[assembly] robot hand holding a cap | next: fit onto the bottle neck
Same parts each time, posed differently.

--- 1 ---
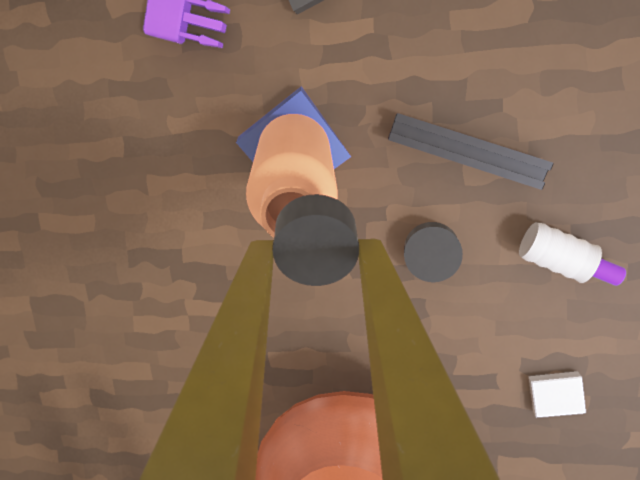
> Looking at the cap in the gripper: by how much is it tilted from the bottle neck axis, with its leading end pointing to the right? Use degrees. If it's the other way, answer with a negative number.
1
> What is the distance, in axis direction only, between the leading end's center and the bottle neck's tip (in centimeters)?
0.78

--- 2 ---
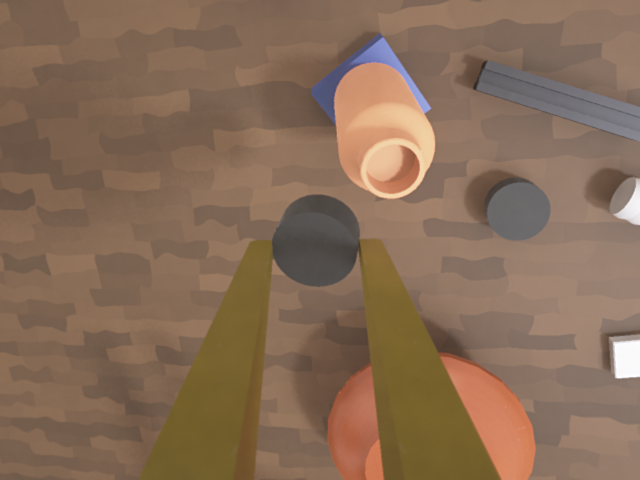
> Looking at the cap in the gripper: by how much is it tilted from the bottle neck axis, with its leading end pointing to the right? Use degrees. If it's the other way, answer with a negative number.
8
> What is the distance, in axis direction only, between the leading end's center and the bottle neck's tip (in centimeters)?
0.80

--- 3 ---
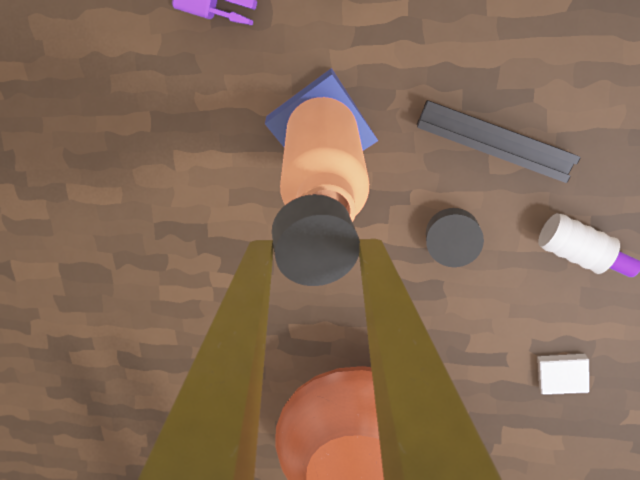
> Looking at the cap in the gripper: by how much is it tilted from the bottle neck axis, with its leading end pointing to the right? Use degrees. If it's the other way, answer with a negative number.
-8
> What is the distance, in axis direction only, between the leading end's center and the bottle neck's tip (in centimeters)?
1.30

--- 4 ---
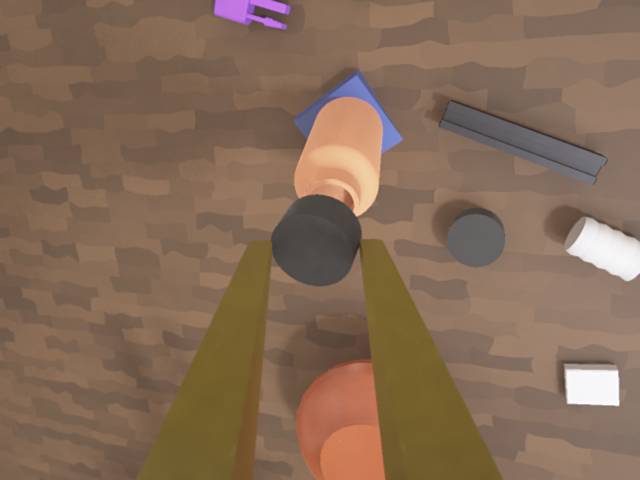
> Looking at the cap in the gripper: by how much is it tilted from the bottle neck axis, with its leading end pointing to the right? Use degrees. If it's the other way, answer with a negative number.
8
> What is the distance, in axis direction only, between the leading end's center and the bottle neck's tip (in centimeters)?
2.29

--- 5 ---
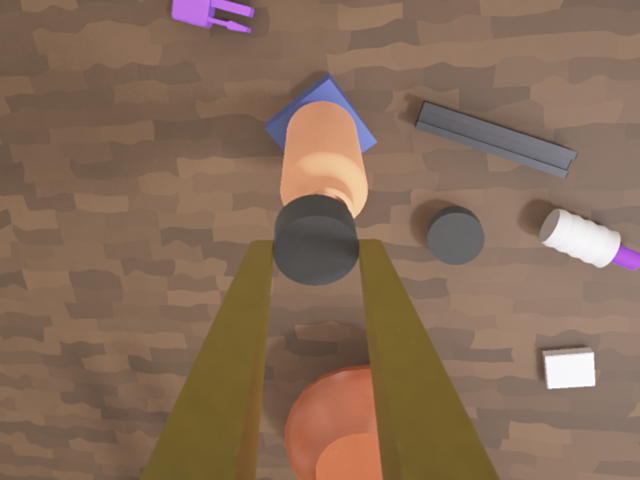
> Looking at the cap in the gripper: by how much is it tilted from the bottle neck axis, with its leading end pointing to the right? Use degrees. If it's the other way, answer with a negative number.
-2
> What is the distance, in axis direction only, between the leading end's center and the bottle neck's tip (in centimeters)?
1.55

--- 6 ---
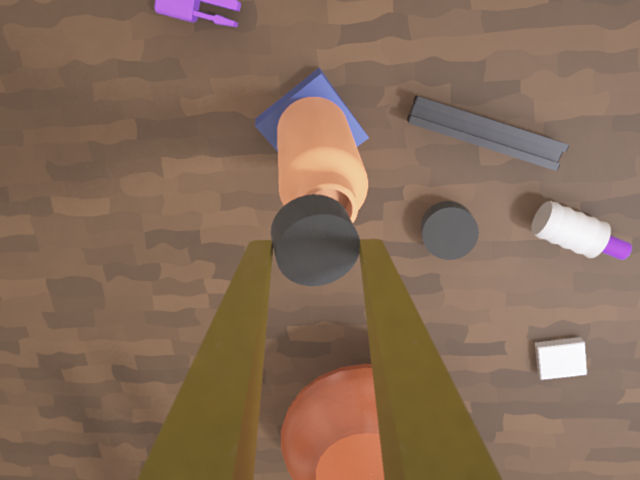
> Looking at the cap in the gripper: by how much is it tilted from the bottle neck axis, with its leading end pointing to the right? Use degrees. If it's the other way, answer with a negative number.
-7
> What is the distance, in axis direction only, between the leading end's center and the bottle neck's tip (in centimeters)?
1.22

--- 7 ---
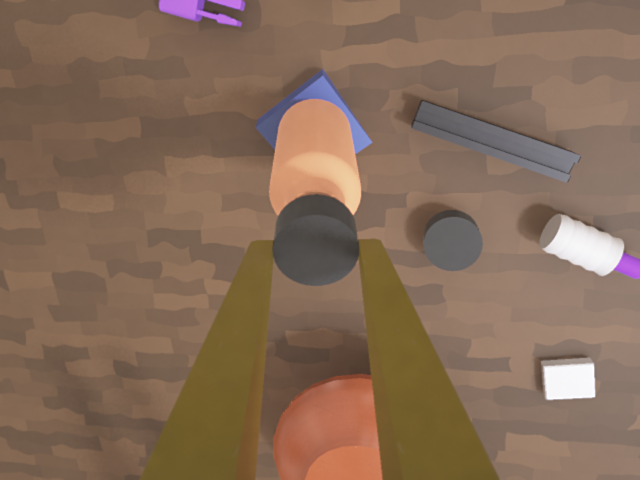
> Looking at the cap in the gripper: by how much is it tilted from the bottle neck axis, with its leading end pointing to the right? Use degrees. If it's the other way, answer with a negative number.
0
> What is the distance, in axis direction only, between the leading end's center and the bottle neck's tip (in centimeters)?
0.68

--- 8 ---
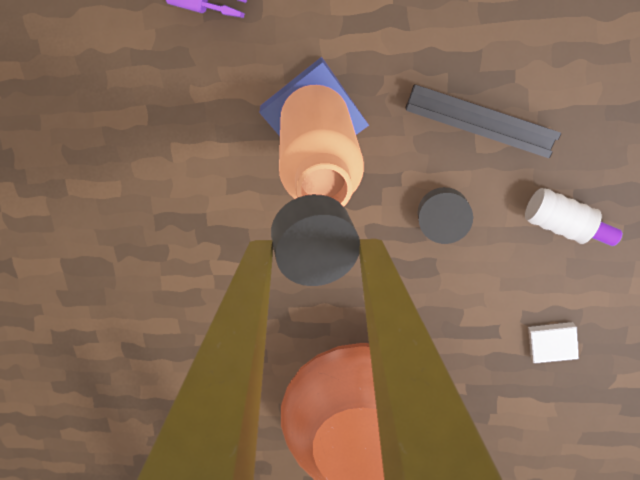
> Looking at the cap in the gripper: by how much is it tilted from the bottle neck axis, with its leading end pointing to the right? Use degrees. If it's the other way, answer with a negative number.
-8
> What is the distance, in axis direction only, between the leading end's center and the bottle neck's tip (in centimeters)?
2.51
